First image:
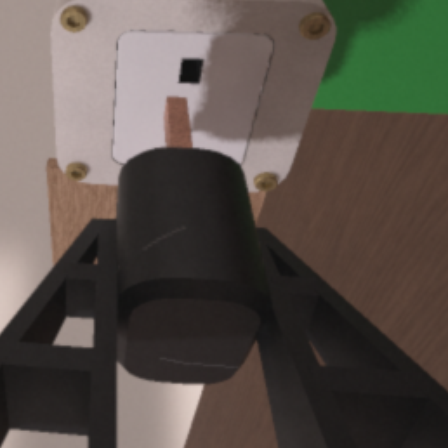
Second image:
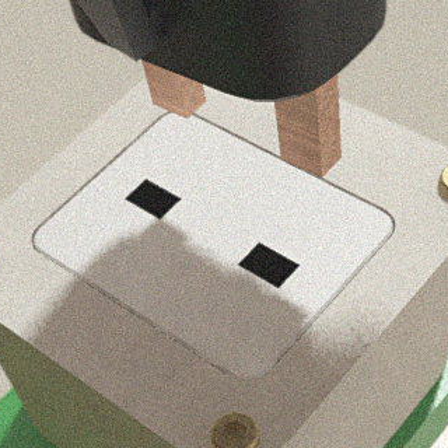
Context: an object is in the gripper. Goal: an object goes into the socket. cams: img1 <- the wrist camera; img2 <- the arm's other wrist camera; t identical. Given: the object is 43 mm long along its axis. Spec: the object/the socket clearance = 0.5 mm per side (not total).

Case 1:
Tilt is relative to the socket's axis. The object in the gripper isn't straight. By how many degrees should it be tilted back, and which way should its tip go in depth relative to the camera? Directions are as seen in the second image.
3°, tip away from the camera
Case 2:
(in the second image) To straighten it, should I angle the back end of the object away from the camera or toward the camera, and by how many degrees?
Toward the camera, 3 degrees
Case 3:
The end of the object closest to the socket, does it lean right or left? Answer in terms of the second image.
It leans right.
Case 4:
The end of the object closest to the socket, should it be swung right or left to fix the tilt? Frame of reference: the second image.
It should be swung left.
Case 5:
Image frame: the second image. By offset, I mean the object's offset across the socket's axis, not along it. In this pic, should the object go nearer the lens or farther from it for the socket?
Nearer
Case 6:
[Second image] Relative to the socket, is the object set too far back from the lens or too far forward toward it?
Too far back from the lens, 1 mm.
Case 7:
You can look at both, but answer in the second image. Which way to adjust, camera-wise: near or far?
Near.
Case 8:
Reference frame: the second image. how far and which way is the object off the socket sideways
6 mm right
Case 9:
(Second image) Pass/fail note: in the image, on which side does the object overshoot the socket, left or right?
Right
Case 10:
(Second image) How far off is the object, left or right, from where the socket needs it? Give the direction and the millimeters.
6 mm right
